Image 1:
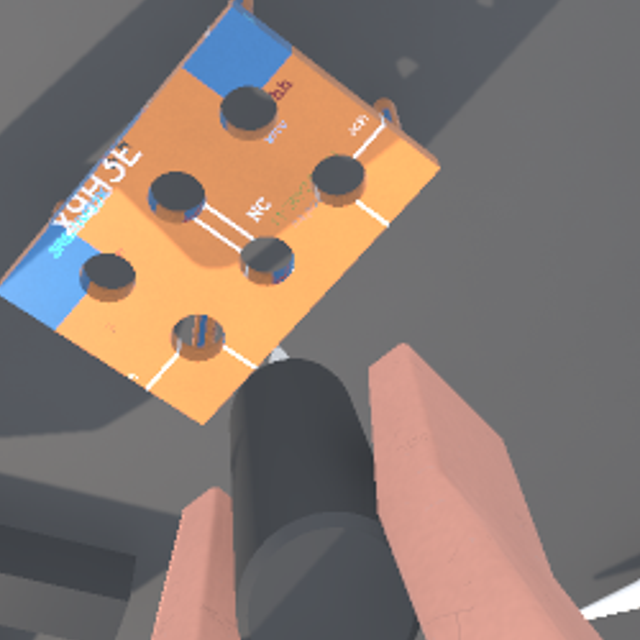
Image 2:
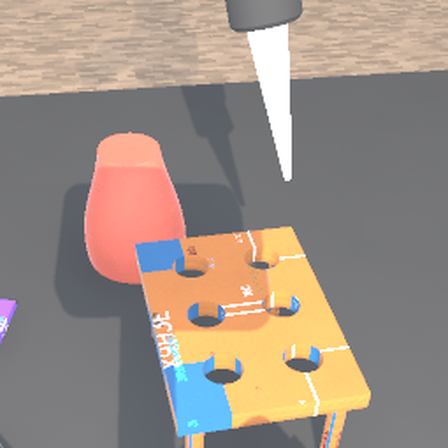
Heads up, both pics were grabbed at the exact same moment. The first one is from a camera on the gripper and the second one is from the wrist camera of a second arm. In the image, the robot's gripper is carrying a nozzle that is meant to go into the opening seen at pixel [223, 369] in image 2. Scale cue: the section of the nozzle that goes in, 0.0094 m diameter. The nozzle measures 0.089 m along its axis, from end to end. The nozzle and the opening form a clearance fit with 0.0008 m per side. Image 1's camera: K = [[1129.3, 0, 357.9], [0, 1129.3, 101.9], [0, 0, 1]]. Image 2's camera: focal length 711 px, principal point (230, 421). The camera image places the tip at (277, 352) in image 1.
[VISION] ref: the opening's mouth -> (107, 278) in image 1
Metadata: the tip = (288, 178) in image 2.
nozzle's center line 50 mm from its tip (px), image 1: (299, 457)
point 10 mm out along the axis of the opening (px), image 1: (100, 304)
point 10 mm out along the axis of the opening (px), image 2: (224, 341)
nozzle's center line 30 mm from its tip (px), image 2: (269, 46)
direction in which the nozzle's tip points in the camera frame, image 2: [0.19, 0.79, 0.58]
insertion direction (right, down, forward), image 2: [-0.03, 0.64, 0.76]
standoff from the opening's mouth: 37.8 mm
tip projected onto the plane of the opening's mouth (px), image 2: (275, 296)
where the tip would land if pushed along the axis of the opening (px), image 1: (277, 245)
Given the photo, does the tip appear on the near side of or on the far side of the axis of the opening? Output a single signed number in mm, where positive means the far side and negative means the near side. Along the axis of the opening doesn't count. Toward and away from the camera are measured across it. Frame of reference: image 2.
31.1
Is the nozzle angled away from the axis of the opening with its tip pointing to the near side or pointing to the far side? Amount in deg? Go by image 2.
near side, 13°
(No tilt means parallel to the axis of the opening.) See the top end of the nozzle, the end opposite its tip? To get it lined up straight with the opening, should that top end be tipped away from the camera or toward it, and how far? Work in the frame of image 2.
Toward the camera, 13 degrees.
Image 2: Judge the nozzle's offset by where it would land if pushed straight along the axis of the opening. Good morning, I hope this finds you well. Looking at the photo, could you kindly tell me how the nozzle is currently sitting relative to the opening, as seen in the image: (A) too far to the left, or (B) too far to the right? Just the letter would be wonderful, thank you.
B
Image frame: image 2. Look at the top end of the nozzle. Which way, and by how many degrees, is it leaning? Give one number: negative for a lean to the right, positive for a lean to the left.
+14°
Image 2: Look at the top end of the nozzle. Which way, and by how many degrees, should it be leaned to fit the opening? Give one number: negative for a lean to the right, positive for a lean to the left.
-14°
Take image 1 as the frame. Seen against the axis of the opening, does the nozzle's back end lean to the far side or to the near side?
near side
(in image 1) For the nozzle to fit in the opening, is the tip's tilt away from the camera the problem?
Yes
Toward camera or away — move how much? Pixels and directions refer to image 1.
11.6 mm away from the camera.
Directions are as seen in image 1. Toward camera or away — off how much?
11.6 mm toward the camera.
